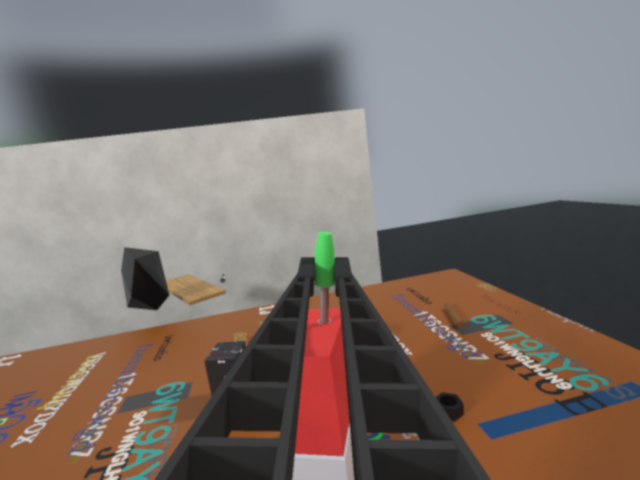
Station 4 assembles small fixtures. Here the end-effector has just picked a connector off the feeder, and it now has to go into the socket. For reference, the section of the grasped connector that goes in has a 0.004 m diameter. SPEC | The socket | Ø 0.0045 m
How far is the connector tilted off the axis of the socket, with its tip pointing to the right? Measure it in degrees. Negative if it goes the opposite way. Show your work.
Tip at (324, 322)
30 mm back along its center line: (324, 256)
If it were straight, that would be at (315, 256)
The difference has a component of 9.3 px to the right
At about 2.39 px/mm, that's 9.3 / 2.39 = 3.9 mm
Its tail end leans asin(3.9 / 30) = 7° that way, so its tip points to the left
Answer: -7
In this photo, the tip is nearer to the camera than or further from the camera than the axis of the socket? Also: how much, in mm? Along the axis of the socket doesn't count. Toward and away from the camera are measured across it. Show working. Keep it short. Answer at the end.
Tip at (324, 322), socket at (324, 320)
Gap along the axis ≈ 0.4 mm
Pushed straight in, it lands at (324, 323)
Its miss has a component of 2.1 px nearer to the camera
Scale that way ≈ 0.95 px/mm
Offset = 2.1 / 0.95 = 2.2 mm
Answer: 2.2 mm nearer
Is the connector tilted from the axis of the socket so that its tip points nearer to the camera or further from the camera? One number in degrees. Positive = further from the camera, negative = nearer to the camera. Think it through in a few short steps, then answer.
If it were straight, the connector would be seen about 66° from end-on
It's seen about 62° from end-on
Its tail end leans 66 - 62 = 4° nearer to the camera, so its tip points further from the camera
Answer: 4
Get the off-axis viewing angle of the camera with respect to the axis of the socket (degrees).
66
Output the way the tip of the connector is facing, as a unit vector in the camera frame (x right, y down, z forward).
[0.00, 0.97, 0.26]
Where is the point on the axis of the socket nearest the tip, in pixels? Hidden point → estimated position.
(324, 320)
